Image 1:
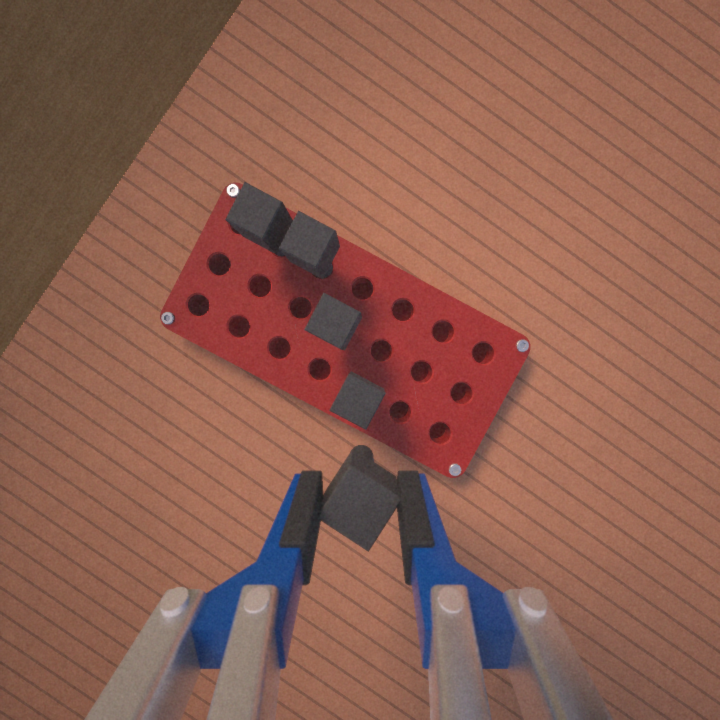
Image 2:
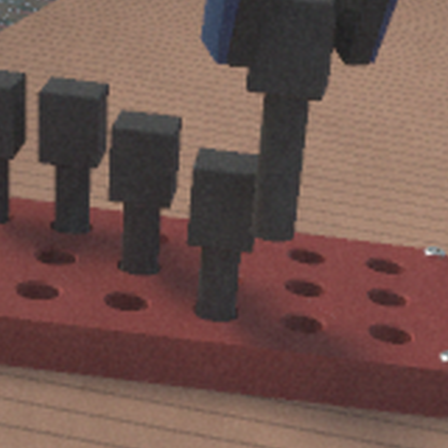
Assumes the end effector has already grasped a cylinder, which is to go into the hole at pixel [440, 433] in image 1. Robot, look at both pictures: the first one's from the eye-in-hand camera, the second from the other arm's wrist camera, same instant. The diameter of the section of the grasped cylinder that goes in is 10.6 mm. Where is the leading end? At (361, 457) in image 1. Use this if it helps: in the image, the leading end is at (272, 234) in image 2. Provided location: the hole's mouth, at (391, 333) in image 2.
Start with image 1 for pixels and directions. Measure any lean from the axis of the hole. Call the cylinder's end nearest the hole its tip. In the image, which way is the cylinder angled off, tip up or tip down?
Tip down

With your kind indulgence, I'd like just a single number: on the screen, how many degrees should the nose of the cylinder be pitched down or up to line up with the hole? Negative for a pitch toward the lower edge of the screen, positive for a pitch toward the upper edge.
+2.8°

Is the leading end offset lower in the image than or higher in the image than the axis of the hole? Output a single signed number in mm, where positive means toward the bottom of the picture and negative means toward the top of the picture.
2.7
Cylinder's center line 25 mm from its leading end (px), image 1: (360, 475)
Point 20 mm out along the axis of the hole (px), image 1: (449, 443)
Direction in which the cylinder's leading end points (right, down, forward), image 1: [-0.01, 0.02, 1.00]
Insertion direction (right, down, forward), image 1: [0.00, -0.03, 1.00]
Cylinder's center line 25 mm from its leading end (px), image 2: (283, 129)
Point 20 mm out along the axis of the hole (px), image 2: (404, 264)
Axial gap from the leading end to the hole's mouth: 31.8 mm
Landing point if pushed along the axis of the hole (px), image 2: (258, 352)
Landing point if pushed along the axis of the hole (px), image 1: (362, 438)
